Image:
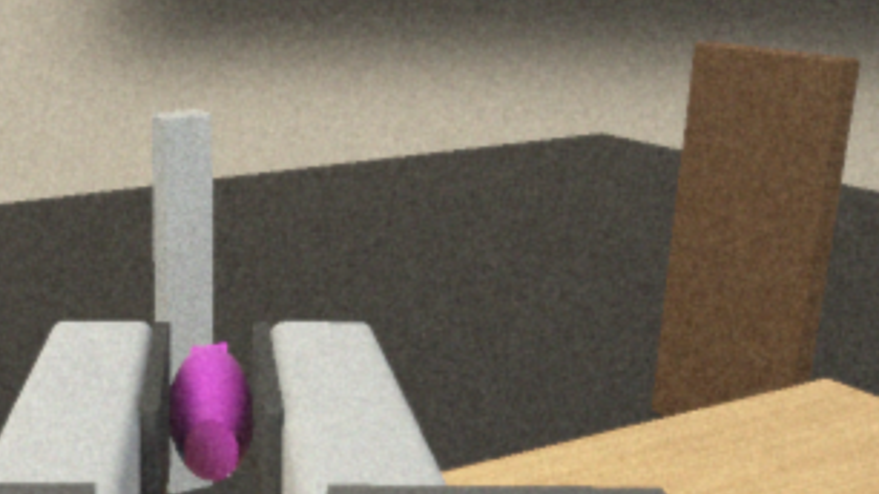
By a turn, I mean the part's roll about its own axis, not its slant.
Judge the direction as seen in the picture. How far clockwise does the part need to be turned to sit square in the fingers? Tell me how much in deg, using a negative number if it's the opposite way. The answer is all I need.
6
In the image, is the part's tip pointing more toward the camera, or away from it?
Away
